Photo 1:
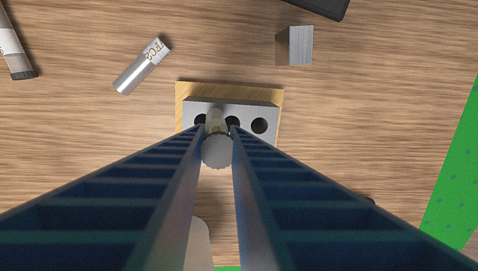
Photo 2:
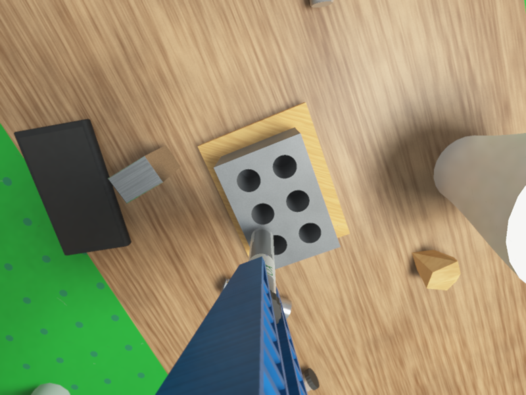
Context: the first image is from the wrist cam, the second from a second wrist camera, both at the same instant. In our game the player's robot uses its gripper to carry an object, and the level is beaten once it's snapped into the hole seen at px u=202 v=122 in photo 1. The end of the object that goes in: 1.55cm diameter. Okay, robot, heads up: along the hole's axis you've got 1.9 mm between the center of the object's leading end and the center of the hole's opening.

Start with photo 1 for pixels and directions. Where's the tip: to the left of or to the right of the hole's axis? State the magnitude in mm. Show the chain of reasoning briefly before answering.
Tip at (214,116), hole at (202,122)
Gap along the axis ≈ 1.9 mm
Pushed straight in, it lands at (214,115)
Its miss has a component of 12.1 px to the right
Scale that way ≈ 1.12 px/mm
Offset = 12.1 / 1.12 = 10.8 mm
Answer: right, 10.8 mm

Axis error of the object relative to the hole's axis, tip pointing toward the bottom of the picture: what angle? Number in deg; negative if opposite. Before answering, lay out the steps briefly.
Tip at (214,116)
50 mm back along its center line: (216,132)
If it were straight, that would be at (213,132)
The difference has a component of 0.7 px toward the bottom of the picture
At about 1.46 px/mm, that's 0.7 / 1.46 = 0.5 mm
Its tail end leans asin(0.5 / 50) = 1° that way, so its tip points toward the top of the picture
Answer: -1

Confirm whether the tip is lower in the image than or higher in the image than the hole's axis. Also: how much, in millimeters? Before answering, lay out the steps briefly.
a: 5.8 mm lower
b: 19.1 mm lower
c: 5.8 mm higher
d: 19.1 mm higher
Tip at (214,116), hole at (202,122)
Gap along the axis ≈ 1.9 mm
Pushed straight in, it lands at (214,115)
Its miss has a component of 6.3 px toward the top of the picture
Scale that way ≈ 1.09 px/mm
Offset = 6.3 / 1.09 = 5.8 mm
Answer: c

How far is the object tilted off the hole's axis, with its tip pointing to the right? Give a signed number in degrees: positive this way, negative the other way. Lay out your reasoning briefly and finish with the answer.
Tip at (214,116)
50 mm back along its center line: (216,132)
If it were straight, that would be at (213,132)
The difference has a component of 3.4 px to the right
At about 1.52 px/mm, that's 3.4 / 1.52 = 2.2 mm
Its tail end leans asin(2.2 / 50) = 3° that way, so its tip points to the left
Answer: -3
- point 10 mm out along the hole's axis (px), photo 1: (202,125)
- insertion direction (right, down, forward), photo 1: [-0.07, -0.29, 0.95]
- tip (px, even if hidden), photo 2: (262,237)
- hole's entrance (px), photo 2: (276,245)
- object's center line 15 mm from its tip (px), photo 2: (261,246)
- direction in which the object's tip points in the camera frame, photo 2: [0.01, -0.27, 0.96]
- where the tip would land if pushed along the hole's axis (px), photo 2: (262,236)
